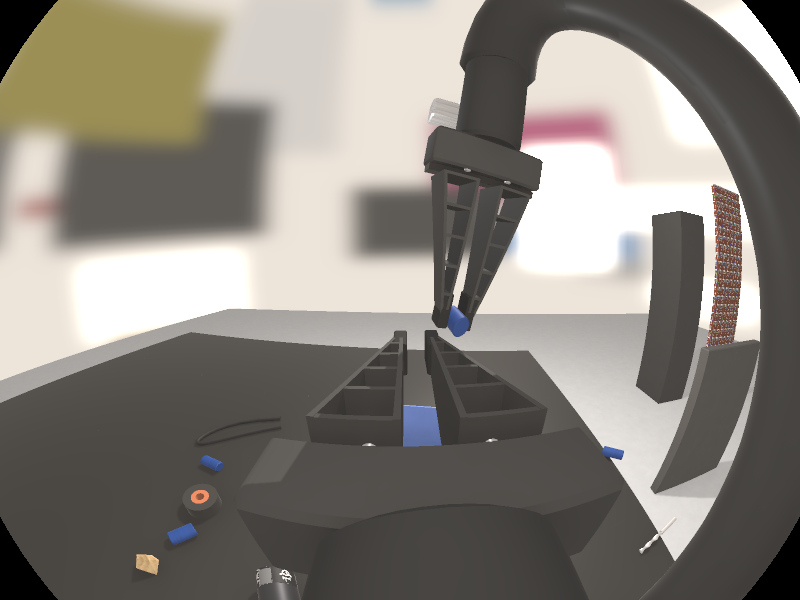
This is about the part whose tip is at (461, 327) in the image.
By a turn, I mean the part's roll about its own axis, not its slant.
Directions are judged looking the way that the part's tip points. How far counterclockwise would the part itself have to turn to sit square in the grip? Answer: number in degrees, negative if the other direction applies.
-19.0
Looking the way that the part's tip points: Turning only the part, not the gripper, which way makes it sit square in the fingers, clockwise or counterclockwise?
clockwise
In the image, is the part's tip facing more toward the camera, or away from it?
toward
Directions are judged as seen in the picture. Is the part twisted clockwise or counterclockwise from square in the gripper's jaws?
clockwise
